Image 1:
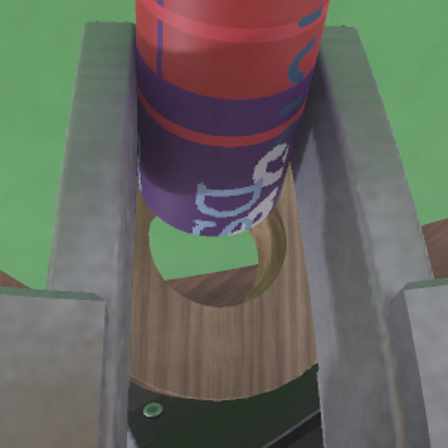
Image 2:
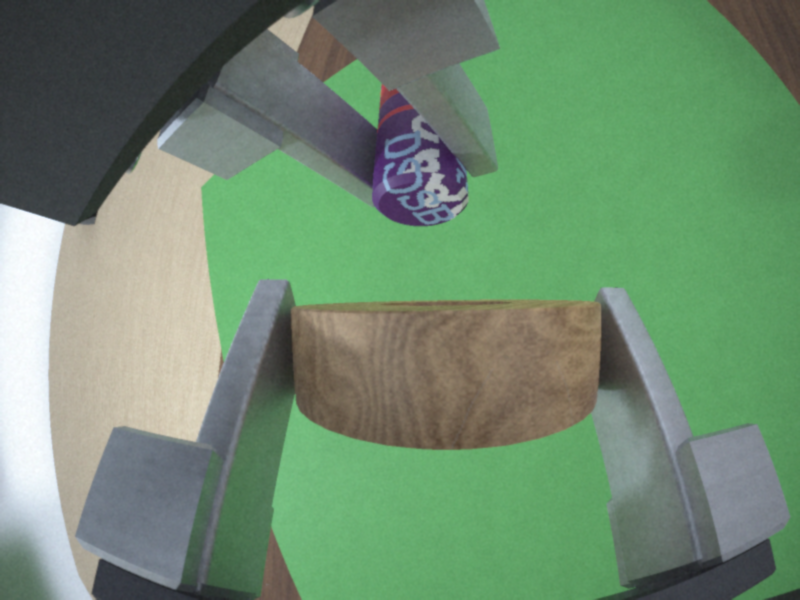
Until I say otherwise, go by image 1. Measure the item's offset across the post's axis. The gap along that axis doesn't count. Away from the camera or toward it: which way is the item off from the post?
away

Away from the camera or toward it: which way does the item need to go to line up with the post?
toward

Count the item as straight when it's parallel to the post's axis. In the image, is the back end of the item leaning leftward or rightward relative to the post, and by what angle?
Leftward, 10.6°

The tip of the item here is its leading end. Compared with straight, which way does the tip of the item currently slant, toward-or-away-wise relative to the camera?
Toward the camera

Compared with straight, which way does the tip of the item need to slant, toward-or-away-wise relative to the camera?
Away from the camera

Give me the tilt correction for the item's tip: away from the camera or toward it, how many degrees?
Away from the camera, 15.6°

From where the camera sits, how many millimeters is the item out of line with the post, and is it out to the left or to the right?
2.9 mm, to the right

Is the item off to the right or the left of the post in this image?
The right

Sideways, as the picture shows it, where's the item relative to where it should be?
Too far right
